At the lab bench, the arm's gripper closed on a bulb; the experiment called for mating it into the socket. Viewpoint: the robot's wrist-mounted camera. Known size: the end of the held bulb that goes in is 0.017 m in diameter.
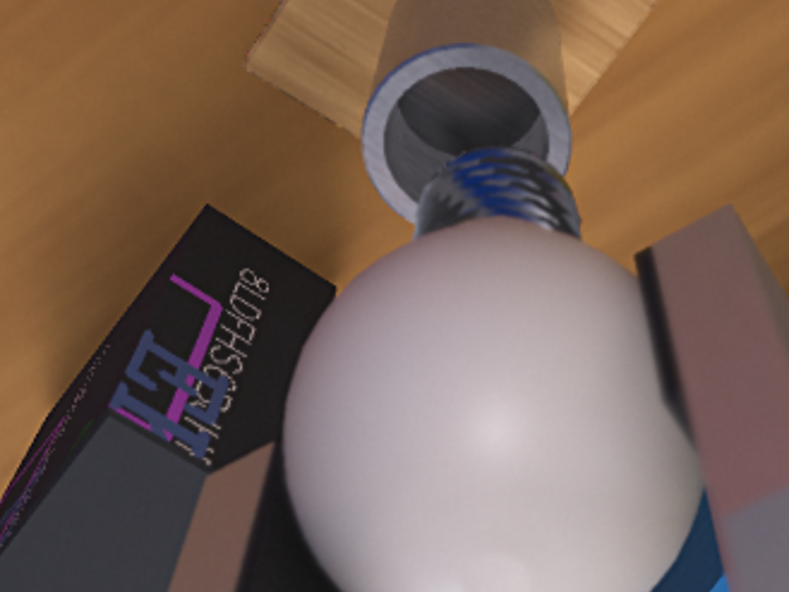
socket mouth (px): (466, 145)
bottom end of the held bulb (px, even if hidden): (498, 216)
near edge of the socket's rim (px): (468, 67)
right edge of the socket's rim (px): (549, 148)
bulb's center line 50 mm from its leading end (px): (495, 554)
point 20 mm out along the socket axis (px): (460, 229)
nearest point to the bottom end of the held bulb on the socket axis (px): (463, 189)
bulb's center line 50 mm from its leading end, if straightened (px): (495, 557)
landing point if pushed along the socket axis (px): (498, 170)
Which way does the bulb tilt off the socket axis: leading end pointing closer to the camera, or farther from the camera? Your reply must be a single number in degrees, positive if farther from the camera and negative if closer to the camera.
0
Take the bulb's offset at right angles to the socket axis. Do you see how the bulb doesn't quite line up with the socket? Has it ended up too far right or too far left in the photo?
It's ended up too far right.
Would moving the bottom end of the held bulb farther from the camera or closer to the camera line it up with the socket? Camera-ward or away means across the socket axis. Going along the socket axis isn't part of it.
closer
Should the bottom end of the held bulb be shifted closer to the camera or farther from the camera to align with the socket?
closer
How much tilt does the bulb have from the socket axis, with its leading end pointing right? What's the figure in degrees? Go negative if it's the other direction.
0
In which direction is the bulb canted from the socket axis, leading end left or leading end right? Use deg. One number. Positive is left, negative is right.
0
